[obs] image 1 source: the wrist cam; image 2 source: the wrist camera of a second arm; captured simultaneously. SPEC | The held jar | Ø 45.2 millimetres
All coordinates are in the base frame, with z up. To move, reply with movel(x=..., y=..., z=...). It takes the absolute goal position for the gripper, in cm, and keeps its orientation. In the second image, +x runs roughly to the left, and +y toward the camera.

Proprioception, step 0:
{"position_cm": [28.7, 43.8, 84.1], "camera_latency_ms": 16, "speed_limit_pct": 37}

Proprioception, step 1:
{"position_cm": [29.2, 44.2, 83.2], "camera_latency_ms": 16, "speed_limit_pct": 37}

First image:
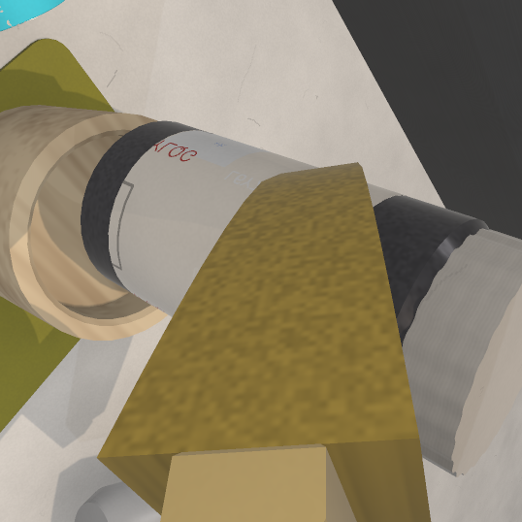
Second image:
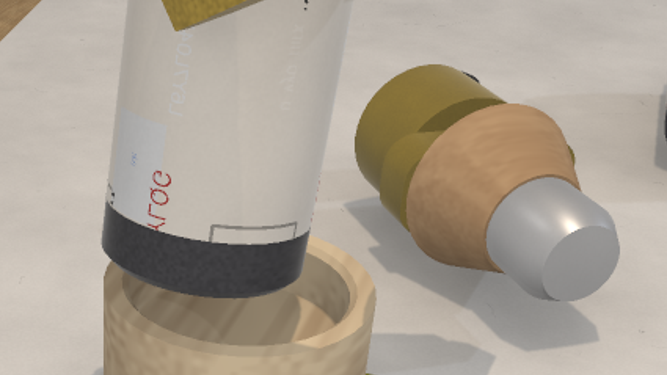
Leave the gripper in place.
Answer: movel(x=29.2, y=44.2, z=83.2)
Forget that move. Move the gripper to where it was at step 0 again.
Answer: movel(x=28.7, y=43.8, z=84.1)
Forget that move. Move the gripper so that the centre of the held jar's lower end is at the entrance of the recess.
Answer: movel(x=28.3, y=44.4, z=82.7)
